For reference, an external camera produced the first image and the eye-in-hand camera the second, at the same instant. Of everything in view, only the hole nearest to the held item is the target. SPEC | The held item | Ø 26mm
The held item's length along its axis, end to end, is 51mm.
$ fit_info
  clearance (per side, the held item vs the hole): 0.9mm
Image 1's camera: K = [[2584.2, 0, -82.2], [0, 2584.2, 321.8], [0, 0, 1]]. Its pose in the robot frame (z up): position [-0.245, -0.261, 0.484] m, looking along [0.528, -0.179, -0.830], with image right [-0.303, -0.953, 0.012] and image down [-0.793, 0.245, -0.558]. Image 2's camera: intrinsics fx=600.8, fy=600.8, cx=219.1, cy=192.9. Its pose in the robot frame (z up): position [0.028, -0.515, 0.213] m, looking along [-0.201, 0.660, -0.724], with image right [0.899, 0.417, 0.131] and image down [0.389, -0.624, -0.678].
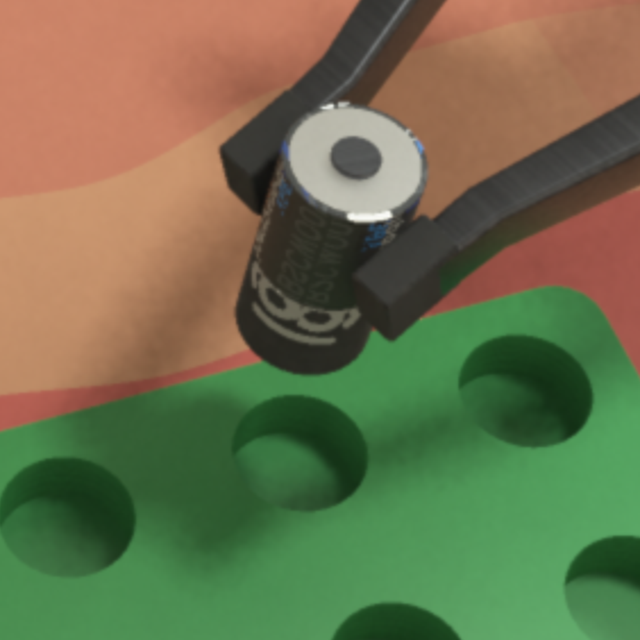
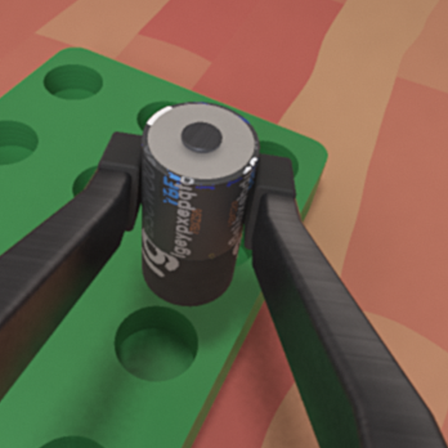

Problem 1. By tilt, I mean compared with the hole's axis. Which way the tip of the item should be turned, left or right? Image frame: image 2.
It should be turned to the left.
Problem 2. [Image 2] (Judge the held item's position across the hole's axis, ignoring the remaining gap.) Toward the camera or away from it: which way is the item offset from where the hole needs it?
Away
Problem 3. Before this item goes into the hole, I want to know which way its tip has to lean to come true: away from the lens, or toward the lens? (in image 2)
Toward the lens
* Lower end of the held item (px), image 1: (302, 319)
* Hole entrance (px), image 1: (300, 452)
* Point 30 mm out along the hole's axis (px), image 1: (320, 372)
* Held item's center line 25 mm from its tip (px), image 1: (327, 243)
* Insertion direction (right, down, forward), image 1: [-0.01, 0.56, 0.83]
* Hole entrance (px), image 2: (156, 342)
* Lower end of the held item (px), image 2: (188, 266)
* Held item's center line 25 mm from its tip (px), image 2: (193, 211)
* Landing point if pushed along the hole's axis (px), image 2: (176, 341)
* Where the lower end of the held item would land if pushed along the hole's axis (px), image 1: (274, 434)
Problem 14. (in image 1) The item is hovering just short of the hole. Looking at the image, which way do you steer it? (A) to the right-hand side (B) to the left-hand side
A
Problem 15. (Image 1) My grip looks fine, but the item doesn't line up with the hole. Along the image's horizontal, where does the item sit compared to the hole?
To the left of it.
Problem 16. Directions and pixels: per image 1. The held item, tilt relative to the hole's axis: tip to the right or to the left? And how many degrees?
2.8° left
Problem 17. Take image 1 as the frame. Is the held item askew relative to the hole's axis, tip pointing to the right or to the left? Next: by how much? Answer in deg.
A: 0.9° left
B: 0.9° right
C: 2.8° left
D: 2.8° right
C
